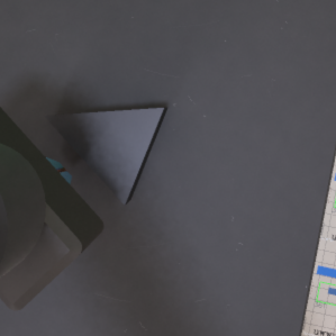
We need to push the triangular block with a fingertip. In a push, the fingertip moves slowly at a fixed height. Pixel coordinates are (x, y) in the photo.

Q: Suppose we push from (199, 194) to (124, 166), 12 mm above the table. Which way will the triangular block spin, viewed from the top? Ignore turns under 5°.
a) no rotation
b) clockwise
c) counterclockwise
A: b
